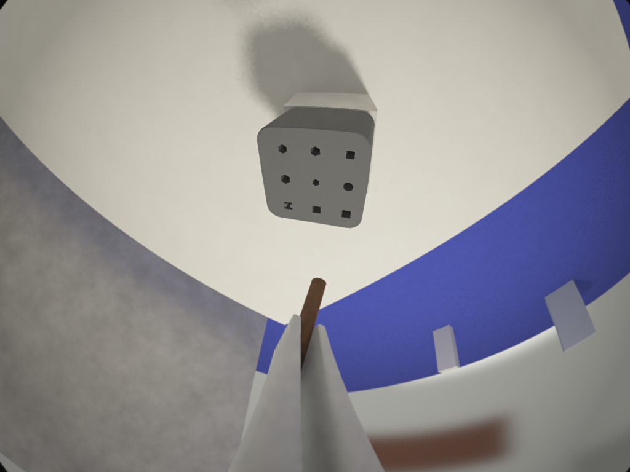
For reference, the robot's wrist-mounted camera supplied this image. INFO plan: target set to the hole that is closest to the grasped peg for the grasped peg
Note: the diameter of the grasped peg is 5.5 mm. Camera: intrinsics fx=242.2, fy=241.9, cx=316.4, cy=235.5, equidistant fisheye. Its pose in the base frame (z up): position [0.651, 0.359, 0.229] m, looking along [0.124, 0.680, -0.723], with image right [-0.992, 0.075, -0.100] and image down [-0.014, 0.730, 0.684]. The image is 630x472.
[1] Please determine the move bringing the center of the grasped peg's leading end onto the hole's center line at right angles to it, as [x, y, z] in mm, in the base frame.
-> [0.3, 0.8, 0.0]

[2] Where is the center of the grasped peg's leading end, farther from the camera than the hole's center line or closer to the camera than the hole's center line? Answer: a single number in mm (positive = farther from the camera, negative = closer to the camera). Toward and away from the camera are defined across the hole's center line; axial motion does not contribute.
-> -0.9

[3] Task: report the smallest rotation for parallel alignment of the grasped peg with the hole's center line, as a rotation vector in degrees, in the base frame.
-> [-2, 1, 0]

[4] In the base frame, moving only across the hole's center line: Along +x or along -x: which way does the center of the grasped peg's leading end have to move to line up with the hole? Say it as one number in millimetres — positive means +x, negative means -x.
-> 0.3

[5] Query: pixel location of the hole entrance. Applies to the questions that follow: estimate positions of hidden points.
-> [348, 186]

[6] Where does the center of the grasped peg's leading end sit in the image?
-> [318, 282]

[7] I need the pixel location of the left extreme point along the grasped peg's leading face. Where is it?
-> [311, 280]

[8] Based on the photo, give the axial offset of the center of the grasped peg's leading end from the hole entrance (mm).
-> 67.3

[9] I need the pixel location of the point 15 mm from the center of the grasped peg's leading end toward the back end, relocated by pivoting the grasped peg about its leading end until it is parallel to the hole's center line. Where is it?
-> [307, 318]

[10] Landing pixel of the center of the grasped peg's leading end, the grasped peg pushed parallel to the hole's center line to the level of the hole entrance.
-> [348, 185]

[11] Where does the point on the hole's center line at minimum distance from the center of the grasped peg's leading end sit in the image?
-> [318, 283]
